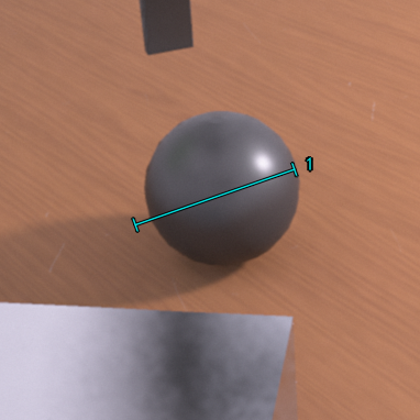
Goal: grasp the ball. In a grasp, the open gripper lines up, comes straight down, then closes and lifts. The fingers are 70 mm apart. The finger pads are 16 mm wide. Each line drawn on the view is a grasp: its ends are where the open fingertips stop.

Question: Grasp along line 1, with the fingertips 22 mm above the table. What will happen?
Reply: It's held firmly, and lifts cleanly.
